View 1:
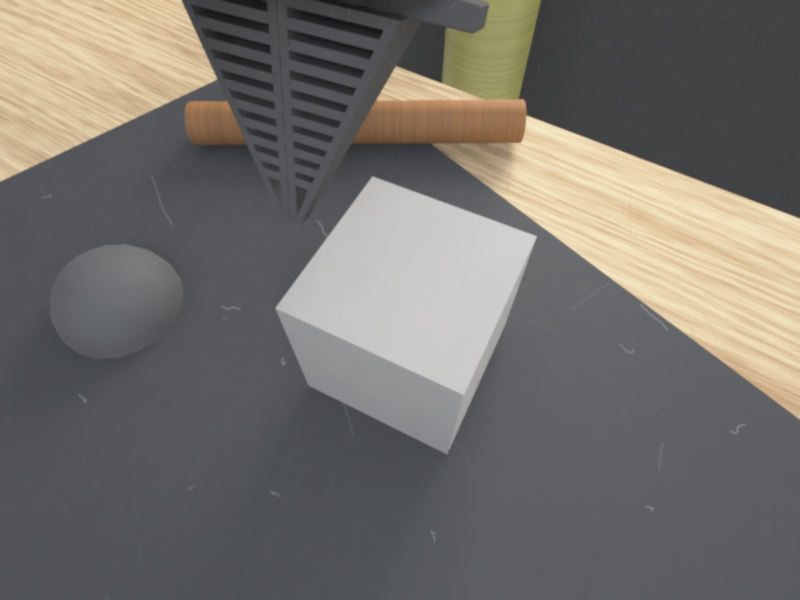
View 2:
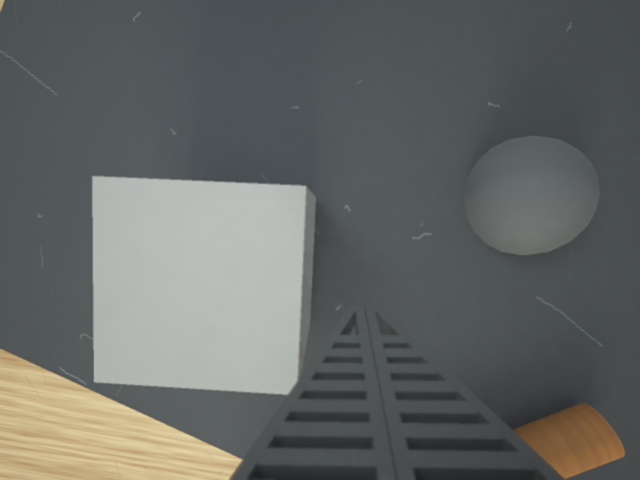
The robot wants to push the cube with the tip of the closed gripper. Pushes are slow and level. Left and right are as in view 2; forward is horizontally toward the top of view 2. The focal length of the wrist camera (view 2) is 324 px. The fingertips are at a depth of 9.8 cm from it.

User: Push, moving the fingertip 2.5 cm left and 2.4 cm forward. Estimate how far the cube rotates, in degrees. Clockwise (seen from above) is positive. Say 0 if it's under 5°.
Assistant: -18
